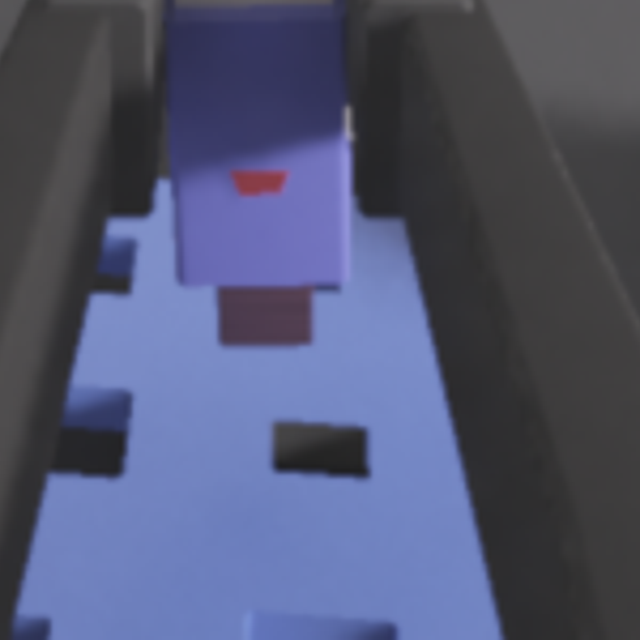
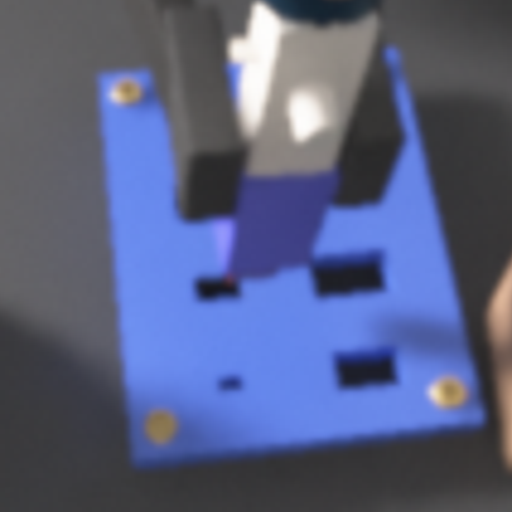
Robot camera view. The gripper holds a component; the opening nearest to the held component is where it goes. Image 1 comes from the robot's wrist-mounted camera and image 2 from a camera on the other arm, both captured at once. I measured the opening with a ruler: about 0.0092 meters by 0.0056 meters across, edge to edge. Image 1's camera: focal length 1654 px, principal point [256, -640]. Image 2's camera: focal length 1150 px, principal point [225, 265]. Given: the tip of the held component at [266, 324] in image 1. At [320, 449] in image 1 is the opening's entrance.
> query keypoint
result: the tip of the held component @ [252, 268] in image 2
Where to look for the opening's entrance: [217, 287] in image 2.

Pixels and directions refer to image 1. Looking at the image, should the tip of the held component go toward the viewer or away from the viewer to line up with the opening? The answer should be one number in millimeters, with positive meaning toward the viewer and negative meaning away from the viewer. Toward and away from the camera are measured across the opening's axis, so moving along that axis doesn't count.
2

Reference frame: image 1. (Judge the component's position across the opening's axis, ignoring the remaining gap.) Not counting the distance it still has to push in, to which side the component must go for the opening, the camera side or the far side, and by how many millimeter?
To the camera side, 2 mm.

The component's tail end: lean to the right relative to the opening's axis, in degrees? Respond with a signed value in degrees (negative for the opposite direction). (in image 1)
-5

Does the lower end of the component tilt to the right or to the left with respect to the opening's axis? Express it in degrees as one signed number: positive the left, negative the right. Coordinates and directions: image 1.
-5

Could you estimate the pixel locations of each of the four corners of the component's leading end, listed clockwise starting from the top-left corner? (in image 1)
[221, 303], [310, 301], [312, 346], [220, 348]

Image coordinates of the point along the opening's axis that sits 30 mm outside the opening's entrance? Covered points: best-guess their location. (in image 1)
[346, 183]

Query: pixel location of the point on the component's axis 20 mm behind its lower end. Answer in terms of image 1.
[260, 146]

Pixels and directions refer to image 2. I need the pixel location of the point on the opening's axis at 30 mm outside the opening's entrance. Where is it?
[218, 207]

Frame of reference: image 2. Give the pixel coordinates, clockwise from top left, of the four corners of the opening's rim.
[192, 277], [239, 272], [243, 298], [195, 303]

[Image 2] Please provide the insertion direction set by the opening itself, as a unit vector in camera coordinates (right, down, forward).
[-0.01, 0.47, 0.88]

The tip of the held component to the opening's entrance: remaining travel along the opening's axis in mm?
11 mm

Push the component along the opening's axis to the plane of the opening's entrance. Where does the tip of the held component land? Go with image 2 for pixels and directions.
[250, 296]

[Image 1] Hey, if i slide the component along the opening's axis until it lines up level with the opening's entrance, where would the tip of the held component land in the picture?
[257, 420]

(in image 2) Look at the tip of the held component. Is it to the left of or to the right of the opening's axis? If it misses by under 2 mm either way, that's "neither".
right

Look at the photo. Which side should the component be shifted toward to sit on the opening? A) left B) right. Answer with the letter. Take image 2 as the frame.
A
